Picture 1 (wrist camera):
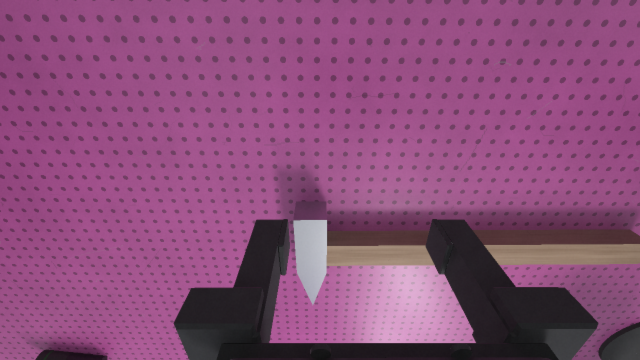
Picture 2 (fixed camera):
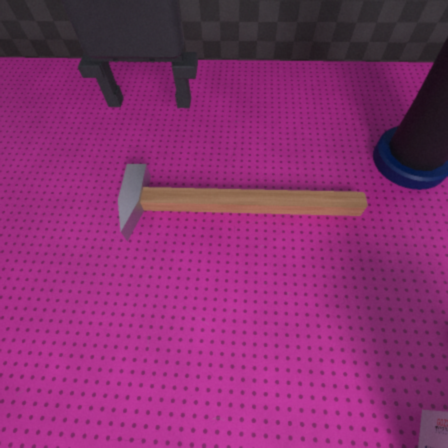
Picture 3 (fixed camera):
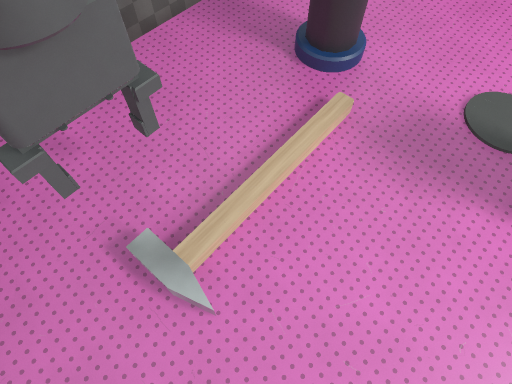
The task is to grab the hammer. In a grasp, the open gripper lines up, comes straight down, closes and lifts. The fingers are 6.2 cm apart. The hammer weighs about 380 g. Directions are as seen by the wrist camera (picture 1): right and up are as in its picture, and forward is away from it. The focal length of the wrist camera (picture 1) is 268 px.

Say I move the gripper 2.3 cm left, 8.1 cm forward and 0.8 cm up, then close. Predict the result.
It's held firmly, and lifts cleanly.

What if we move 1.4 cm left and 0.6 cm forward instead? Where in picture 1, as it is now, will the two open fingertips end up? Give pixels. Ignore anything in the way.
[260, 230] and [392, 230]

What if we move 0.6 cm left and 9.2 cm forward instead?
[295, 209] and [373, 209]
